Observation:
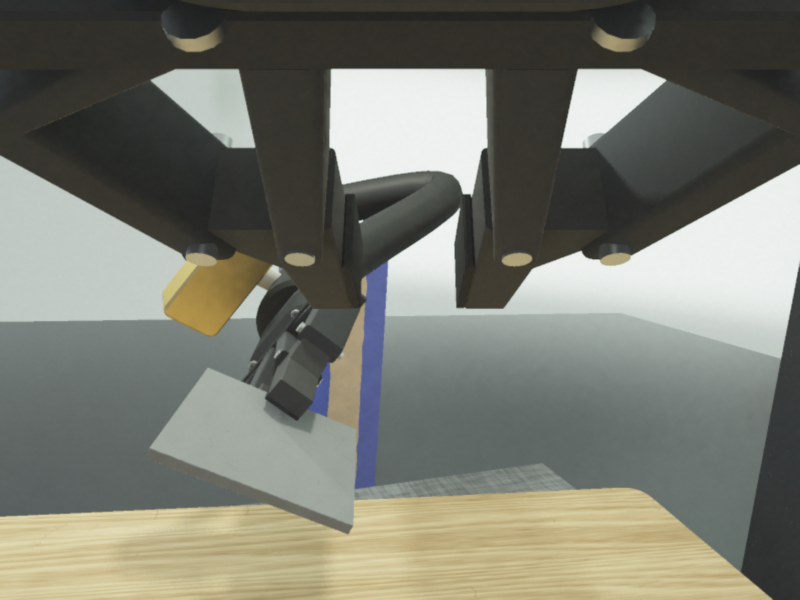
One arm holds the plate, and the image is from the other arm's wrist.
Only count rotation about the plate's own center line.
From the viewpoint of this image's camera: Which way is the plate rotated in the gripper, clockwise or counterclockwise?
counterclockwise
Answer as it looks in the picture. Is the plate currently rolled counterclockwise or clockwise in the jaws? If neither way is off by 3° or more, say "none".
counterclockwise
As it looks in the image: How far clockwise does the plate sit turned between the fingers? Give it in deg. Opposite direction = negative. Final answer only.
-13
